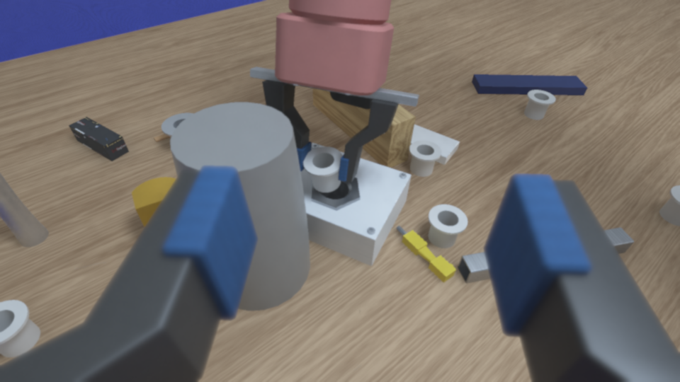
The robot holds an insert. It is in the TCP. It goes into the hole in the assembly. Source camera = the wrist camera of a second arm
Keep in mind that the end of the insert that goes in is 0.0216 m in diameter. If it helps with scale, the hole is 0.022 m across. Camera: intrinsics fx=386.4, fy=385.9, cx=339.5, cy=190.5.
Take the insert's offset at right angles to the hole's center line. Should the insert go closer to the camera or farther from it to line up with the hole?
Closer

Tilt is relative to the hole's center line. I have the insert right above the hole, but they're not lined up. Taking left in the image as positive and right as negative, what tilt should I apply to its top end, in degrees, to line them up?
-6°

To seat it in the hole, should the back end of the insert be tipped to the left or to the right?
right

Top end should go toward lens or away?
away

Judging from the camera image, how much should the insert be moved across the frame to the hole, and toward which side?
6 mm toward the right

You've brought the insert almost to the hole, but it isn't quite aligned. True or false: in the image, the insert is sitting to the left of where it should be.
True
